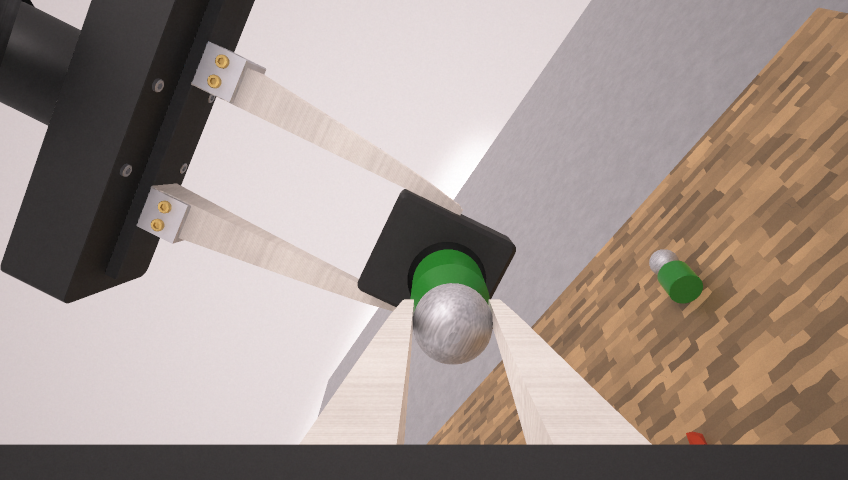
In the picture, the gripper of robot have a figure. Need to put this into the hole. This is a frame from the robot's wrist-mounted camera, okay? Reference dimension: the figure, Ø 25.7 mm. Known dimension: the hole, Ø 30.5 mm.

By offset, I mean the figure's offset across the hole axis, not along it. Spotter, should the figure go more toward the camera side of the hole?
No
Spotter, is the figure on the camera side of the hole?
Yes
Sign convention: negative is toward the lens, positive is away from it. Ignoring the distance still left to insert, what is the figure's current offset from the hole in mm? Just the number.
-1.8
